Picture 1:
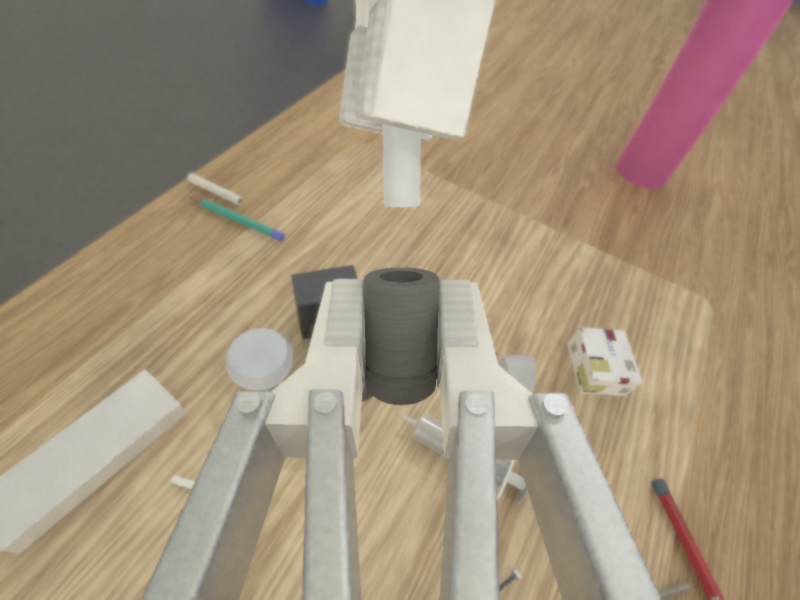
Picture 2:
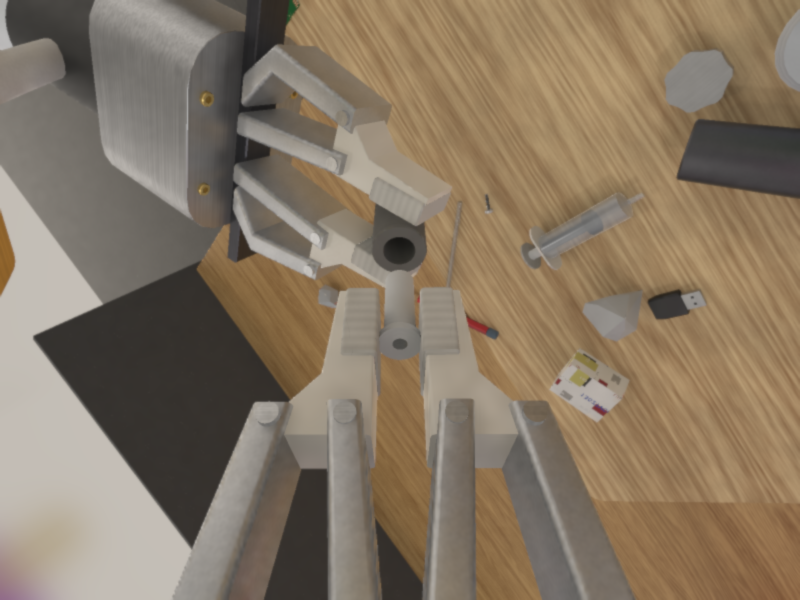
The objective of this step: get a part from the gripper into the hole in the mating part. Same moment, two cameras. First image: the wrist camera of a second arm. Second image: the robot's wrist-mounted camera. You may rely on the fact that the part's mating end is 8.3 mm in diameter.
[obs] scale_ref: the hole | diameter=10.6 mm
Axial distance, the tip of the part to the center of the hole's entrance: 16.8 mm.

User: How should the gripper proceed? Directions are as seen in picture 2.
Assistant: It's lined up and straight, so guide it straight in.
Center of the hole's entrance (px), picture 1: (401, 276)
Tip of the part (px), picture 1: (401, 205)
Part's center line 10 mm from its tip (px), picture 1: (401, 159)
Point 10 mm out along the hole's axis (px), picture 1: (401, 234)
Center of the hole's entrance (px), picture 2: (399, 250)
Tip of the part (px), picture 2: (399, 281)
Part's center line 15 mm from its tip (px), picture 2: (399, 314)
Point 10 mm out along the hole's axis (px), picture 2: (399, 268)
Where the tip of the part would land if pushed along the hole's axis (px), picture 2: (399, 250)
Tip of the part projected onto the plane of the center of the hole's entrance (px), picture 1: (401, 276)

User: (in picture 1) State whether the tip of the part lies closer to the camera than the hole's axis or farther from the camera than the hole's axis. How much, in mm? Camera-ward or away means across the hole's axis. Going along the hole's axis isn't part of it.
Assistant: 0.0 mm

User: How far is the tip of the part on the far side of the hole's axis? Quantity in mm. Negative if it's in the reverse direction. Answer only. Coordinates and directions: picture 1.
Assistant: 0.0
